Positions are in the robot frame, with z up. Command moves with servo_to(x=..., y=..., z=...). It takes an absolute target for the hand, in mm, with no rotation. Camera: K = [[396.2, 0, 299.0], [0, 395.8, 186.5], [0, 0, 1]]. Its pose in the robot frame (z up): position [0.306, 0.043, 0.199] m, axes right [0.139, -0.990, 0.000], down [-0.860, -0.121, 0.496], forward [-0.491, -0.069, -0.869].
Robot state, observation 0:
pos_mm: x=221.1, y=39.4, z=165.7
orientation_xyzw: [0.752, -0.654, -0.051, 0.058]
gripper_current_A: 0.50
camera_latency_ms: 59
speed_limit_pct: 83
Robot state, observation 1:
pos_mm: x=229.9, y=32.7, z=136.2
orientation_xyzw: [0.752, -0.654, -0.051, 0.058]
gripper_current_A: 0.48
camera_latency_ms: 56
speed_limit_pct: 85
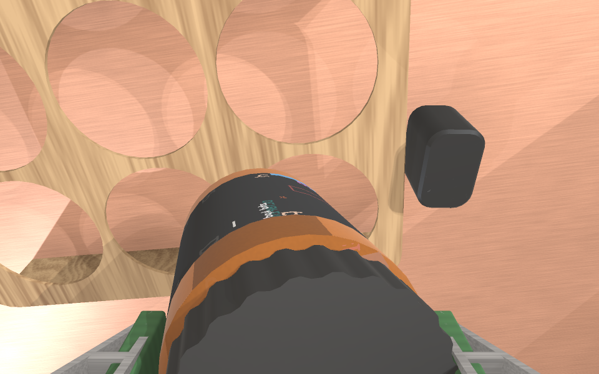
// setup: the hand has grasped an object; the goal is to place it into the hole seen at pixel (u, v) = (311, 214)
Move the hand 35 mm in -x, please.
servo_to(x=194.9, y=32.7, z=136.2)

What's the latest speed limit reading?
85%
